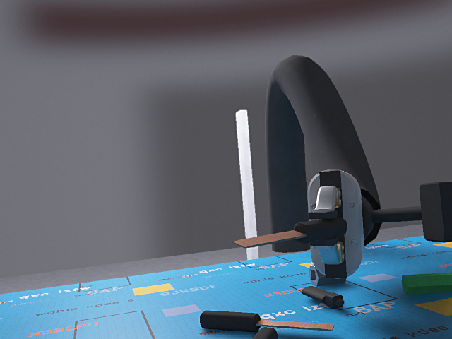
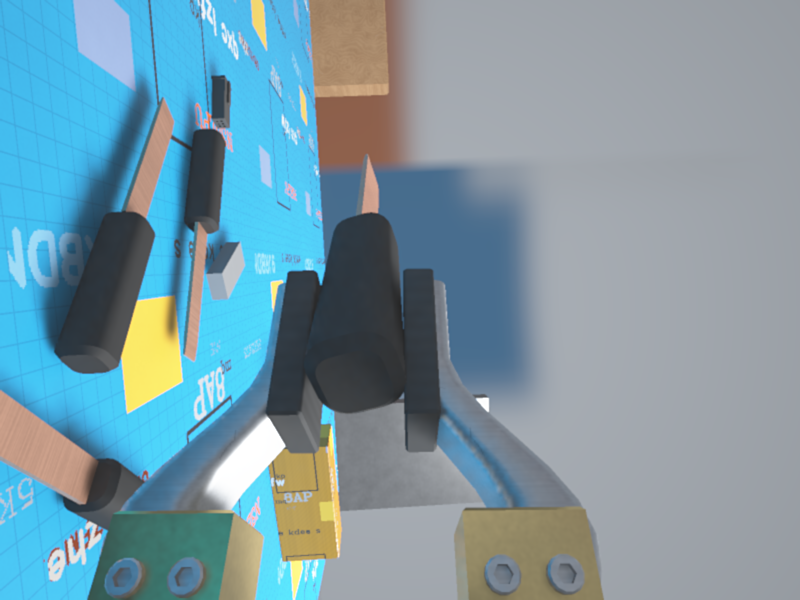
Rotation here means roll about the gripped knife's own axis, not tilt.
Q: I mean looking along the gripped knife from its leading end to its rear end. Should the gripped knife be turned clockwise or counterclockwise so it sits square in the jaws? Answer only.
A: counterclockwise
